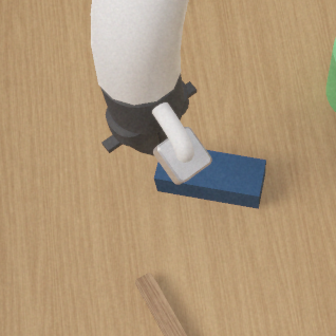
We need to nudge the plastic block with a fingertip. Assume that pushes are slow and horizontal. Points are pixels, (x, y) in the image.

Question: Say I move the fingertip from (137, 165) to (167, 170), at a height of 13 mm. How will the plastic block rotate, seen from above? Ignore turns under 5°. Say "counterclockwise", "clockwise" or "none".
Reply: none
